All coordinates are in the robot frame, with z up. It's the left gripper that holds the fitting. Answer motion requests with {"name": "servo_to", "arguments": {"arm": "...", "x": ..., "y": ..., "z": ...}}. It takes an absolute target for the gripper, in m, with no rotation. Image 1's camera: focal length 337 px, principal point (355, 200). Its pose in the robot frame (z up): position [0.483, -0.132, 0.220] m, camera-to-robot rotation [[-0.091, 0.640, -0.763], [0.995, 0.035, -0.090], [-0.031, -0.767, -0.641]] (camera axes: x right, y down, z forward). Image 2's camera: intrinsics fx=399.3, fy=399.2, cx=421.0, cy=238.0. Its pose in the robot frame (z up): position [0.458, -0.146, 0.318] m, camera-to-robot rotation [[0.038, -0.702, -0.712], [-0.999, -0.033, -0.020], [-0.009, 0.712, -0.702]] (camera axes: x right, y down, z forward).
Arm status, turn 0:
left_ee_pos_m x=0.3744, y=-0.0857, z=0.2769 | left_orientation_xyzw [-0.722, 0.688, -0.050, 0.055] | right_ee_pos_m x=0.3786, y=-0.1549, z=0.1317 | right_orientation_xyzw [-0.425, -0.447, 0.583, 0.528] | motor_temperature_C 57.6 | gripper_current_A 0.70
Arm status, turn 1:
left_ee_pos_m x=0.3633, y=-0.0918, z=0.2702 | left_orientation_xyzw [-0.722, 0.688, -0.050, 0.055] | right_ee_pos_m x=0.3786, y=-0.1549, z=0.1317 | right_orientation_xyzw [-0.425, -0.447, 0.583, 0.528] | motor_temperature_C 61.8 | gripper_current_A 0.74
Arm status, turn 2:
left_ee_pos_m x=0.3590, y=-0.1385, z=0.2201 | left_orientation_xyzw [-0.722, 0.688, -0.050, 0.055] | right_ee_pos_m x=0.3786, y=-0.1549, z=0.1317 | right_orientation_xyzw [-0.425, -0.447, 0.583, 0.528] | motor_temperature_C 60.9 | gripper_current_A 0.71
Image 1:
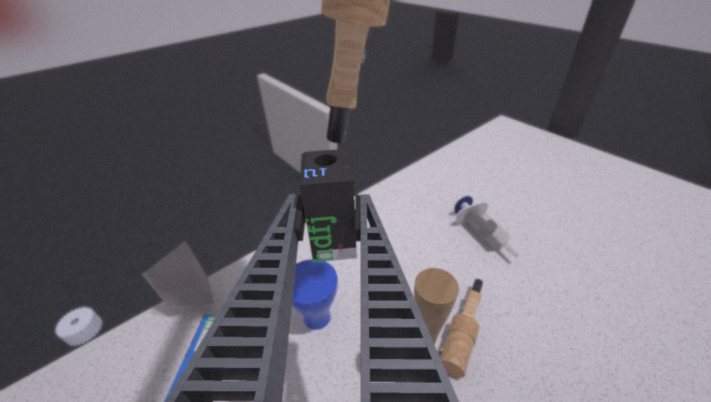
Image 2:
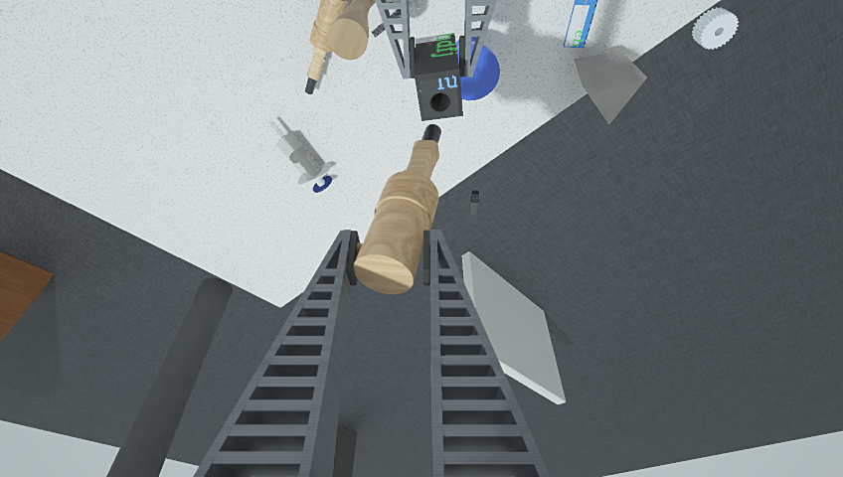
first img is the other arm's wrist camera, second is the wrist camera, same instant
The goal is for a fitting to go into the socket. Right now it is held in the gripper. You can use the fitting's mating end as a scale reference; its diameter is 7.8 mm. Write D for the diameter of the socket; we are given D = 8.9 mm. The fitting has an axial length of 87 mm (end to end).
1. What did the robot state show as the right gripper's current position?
x=0.3786, y=-0.1549, z=0.1317
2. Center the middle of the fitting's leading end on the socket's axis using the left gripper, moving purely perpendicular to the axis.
{"name": "servo_to", "arguments": {"arm": "left", "x": 0.3721, "y": -0.1409, "z": 0.2203}}
